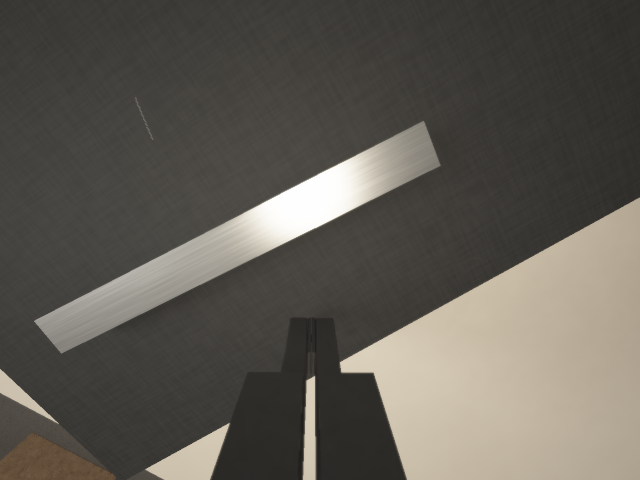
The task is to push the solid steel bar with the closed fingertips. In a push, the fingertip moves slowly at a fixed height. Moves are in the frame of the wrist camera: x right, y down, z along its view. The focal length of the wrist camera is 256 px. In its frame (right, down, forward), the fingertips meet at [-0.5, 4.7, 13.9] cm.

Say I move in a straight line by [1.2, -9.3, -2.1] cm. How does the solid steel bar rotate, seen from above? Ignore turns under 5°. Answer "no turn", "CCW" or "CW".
CCW

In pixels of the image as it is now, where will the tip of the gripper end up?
[335, 141]
